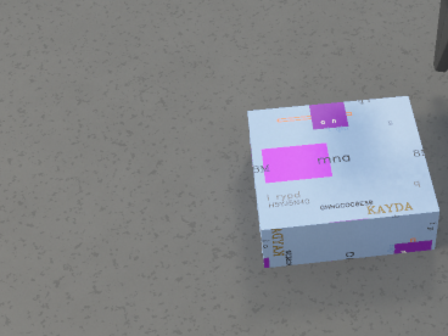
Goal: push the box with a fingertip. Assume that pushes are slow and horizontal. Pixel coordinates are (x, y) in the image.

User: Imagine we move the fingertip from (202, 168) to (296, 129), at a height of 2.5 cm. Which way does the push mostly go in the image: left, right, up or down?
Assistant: right

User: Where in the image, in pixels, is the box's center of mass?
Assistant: (338, 178)

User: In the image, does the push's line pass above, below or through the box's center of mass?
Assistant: Above it

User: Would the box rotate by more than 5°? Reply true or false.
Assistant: true
